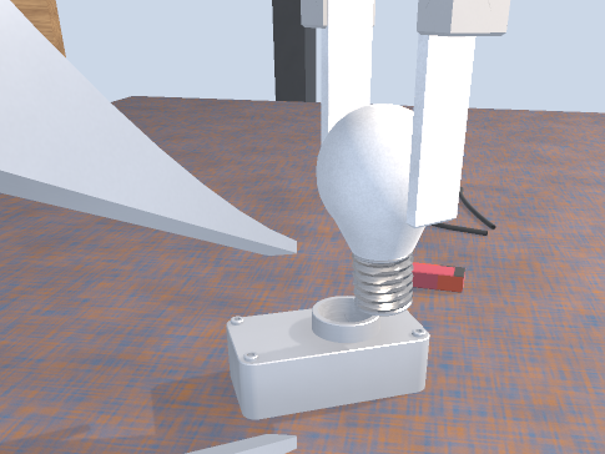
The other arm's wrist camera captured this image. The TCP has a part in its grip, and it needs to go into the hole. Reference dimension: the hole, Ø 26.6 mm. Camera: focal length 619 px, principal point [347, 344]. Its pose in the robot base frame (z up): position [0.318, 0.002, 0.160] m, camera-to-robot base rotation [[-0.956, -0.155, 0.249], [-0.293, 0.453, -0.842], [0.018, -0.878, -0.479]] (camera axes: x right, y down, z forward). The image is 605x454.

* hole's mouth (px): [346, 309]
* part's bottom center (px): [383, 302]
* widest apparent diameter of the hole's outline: 57 px
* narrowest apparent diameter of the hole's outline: 25 px
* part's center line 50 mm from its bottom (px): [381, 190]
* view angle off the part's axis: 61 deg
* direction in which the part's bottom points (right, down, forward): [0.04, 0.84, 0.54]
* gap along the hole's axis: 10.9 mm
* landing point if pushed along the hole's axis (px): [382, 325]
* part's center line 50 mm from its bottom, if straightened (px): [389, 187]
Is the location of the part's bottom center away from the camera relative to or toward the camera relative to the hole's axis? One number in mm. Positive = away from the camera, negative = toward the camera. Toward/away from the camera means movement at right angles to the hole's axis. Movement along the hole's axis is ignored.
-14.5
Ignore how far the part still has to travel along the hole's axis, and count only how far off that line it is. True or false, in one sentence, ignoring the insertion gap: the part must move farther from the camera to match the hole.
True, it must move farther from the camera.
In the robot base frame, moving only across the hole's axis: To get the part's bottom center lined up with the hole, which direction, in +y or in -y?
-y
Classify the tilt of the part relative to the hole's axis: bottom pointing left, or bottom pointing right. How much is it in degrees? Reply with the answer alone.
right, 3 deg
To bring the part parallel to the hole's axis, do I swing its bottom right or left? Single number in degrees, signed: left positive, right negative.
3
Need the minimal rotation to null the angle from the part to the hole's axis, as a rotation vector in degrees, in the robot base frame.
[5, -2, 0]
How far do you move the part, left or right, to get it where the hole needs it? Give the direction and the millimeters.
16.4 mm left
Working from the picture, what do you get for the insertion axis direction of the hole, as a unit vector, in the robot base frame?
[0.00, 0.00, -1.00]
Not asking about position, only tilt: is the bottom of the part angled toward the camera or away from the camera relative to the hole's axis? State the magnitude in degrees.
away, 4 deg
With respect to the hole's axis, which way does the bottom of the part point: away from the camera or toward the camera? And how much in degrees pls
away, 4 deg
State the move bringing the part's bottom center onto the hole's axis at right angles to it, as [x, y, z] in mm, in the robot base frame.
[19.6, -9.8, 0.0]
